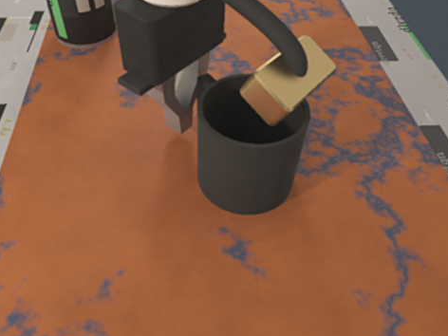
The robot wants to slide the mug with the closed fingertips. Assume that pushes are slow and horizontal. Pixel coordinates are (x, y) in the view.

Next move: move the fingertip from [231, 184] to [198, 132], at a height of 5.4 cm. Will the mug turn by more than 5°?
Yes.
